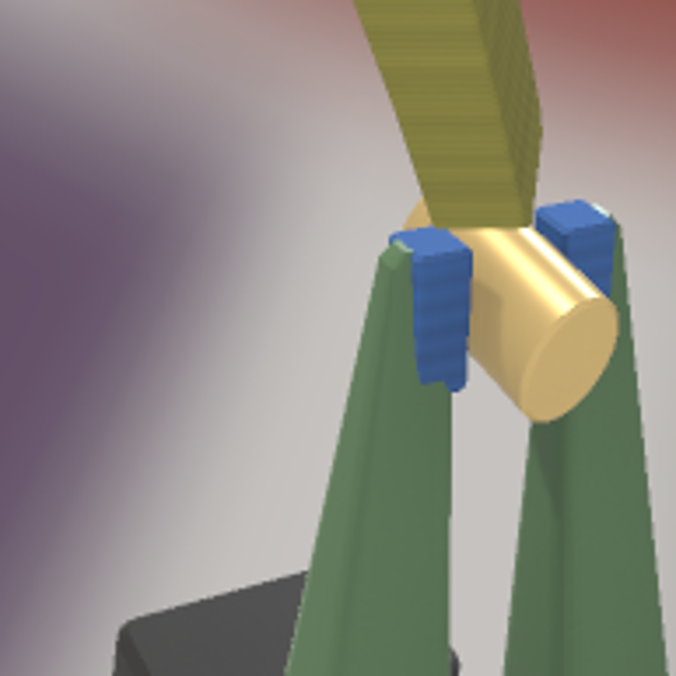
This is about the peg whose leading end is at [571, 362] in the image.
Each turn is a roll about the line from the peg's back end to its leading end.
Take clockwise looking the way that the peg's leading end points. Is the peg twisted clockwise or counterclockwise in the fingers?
counterclockwise
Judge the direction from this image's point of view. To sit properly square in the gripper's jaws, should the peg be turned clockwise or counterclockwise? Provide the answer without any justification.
counterclockwise
